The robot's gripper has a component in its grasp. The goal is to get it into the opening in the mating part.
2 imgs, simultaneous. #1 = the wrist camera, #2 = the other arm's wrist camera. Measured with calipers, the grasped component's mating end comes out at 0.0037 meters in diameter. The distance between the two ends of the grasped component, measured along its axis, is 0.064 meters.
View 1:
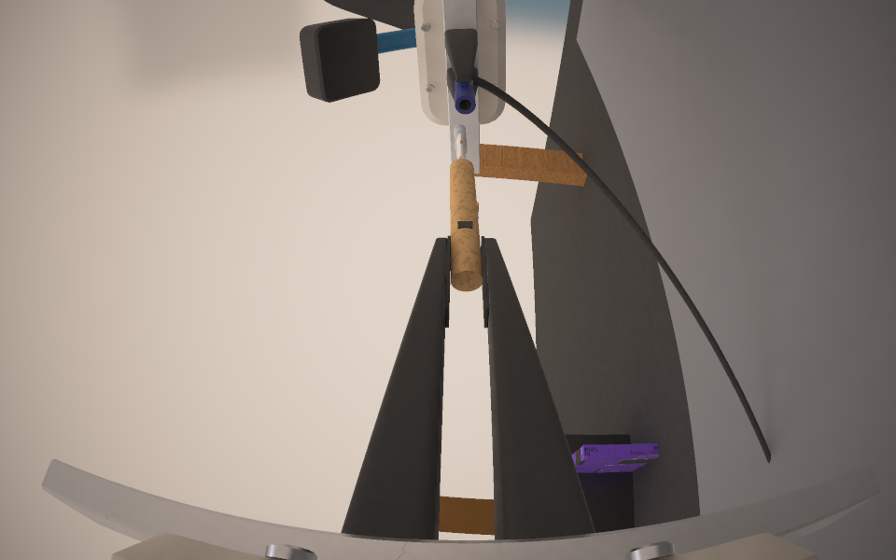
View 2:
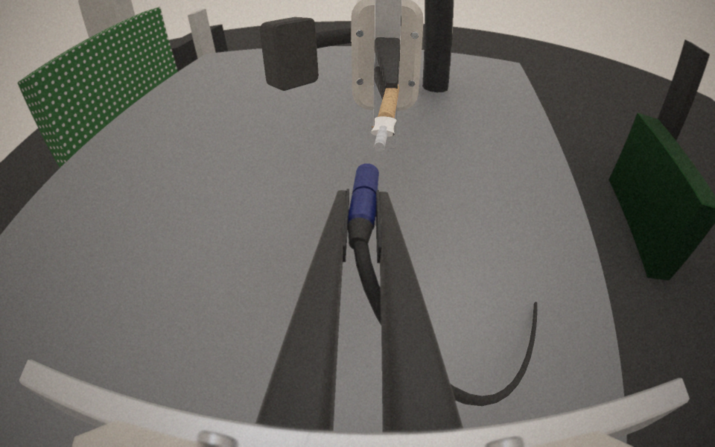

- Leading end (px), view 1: (459, 128)
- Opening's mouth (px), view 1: (465, 105)
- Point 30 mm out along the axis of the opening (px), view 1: (467, 143)
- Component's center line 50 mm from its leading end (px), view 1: (464, 233)
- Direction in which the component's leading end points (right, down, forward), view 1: [0.00, -0.76, 0.66]
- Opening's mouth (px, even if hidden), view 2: (367, 173)
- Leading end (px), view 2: (379, 147)
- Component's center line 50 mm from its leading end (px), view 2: (390, 97)
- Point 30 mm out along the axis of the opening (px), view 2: (373, 130)
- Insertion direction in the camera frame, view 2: [-0.10, 0.67, -0.74]
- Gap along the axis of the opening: 13.4 mm
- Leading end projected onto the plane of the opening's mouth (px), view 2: (377, 168)
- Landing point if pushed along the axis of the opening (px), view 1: (459, 112)
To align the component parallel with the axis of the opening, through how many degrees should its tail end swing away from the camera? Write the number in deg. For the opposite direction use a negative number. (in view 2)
0
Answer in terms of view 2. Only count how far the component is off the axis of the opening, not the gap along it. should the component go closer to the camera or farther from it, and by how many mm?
farther from the camera, 2.3 mm
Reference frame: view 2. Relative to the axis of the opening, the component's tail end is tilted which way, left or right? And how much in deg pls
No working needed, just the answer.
Right, 4°
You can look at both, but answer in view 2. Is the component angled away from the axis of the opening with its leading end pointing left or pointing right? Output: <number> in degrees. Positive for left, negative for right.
4
